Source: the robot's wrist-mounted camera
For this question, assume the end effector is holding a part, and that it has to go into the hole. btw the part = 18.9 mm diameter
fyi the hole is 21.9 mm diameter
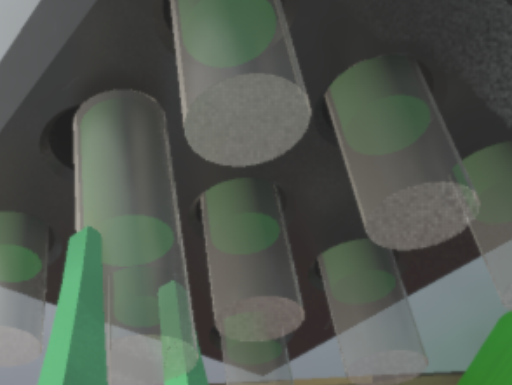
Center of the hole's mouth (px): [99, 147]
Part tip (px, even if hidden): [119, 120]
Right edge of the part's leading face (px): [160, 118]
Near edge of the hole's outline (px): [98, 109]
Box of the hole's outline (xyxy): [49, 109, 149, 181]
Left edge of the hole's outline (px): [48, 148]
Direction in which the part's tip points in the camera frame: [-0.04, -0.80, 0.59]
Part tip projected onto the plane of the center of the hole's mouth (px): [119, 115]
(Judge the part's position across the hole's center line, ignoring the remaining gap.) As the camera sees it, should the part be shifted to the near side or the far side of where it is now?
the far side
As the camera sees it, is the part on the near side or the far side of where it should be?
the near side
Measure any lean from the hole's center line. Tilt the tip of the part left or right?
Right
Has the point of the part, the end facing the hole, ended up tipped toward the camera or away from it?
Toward the camera
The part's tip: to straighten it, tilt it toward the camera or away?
Away, by 3°.
